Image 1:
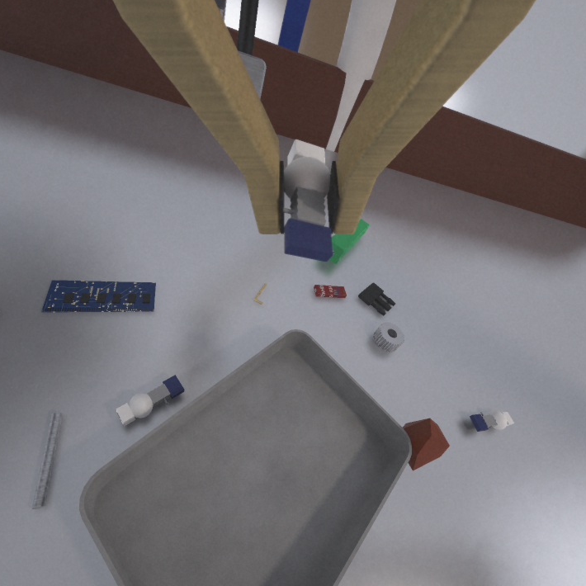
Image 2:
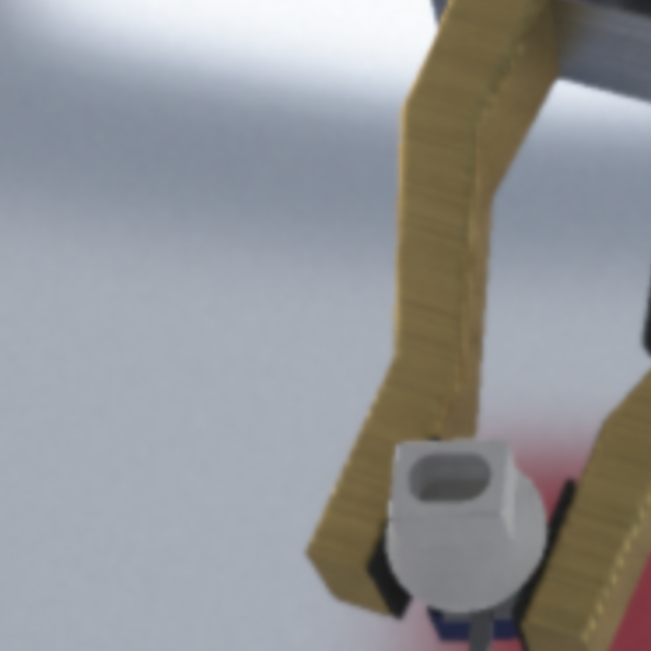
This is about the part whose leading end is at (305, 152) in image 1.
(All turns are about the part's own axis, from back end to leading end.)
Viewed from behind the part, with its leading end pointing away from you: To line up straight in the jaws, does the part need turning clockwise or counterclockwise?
Counterclockwise
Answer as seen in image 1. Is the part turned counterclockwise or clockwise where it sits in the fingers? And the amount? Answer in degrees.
20° clockwise
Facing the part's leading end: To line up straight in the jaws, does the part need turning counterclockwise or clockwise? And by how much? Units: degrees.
20° clockwise
